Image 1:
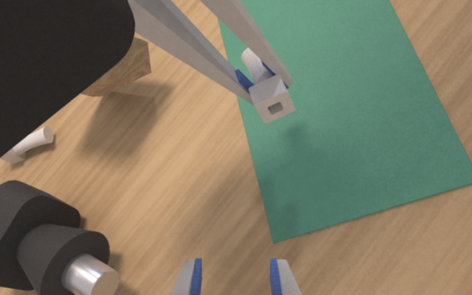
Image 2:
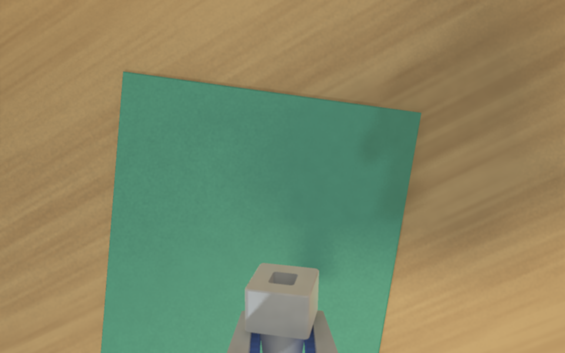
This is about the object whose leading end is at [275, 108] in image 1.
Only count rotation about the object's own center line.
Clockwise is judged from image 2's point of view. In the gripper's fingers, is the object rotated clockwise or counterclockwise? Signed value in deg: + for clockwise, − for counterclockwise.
12

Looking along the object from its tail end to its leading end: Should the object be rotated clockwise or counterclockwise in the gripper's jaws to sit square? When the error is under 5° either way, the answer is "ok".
Clockwise
